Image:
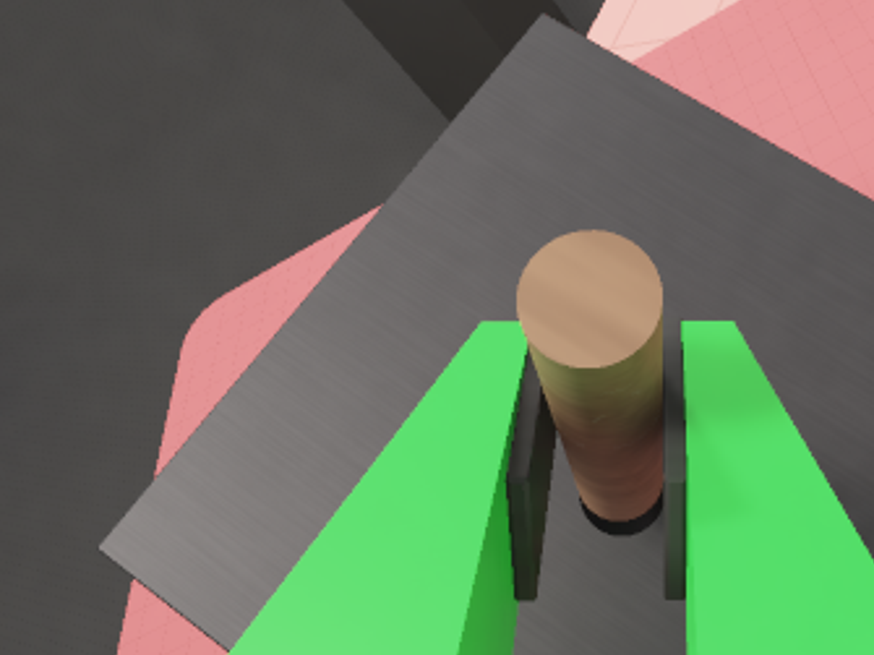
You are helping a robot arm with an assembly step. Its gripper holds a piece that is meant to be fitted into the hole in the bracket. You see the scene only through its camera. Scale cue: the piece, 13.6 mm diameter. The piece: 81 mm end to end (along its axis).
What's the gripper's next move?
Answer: It's lined up and straight, so slide it straight in.
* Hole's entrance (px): (622, 491)
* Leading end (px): (620, 476)
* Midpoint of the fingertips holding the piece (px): (609, 371)
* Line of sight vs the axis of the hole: 11°
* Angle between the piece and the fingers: 51°
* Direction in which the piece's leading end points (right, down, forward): [0.00, 0.43, 0.90]
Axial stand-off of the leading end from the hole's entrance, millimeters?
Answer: Hard to tell when looking along the axis: roughly 10 to 31 mm. A side view would help.
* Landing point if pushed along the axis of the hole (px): (622, 491)
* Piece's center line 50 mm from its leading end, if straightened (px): (605, 388)
